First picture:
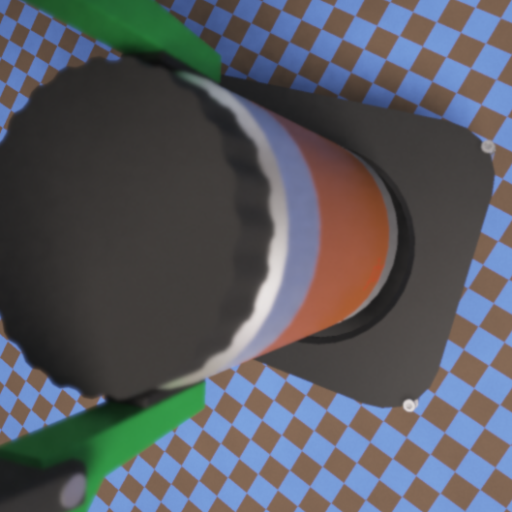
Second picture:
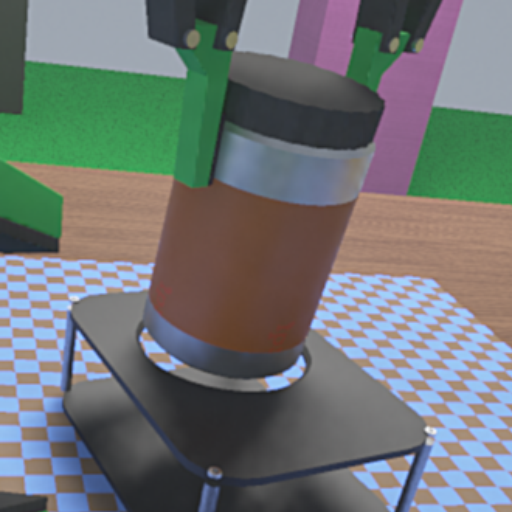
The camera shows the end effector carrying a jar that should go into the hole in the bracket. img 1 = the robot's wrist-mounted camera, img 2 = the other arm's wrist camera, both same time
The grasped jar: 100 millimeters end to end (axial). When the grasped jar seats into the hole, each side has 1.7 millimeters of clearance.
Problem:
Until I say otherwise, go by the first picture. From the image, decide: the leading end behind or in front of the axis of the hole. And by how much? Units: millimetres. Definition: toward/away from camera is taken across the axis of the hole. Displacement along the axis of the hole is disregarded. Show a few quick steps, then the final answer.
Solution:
The first picture: leading end at (307, 234), hole at (312, 243)
The second picture: leading end at (220, 335), hole at (223, 343)
Let g be the gap along the axis, d the offset away from the first picture's camera, and s the offset downward in the first picture
s ≈ -3.2 mm
In the first picture it looks 1.7 mm out along the axis: 0.28 g + 0.96 d + 0.03 s = 1.7
In the second picture it looks 3.1 mm out along the axis: 0.89 g - 0.29 d + 0.34 s = 3.1
Solving: g = 4.9 mm, d = 0.5 mm
Final answer: 0.5 mm behind
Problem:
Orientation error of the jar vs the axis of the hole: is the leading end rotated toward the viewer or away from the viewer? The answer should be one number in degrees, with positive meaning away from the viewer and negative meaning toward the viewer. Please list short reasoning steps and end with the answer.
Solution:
Leading end at (307, 234)
50 mm back along its center line: (234, 231)
If it were straight, that would be at (251, 231)
The difference has a component of 17.7 px away from the viewer
At about 3.55 px/mm, that's 17.7 / 3.55 = 5.0 mm
Its tail end leans asin(5.0 / 50) = 6° that way, so its leading end points toward the viewer
Final answer: -6
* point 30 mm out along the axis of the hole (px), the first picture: (284, 243)
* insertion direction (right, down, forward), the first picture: [0.34, 0.02, 0.94]
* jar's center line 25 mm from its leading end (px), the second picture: (237, 279)
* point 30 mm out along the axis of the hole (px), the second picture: (237, 274)
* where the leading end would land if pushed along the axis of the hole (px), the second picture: (218, 346)
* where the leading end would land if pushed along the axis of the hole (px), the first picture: (311, 234)
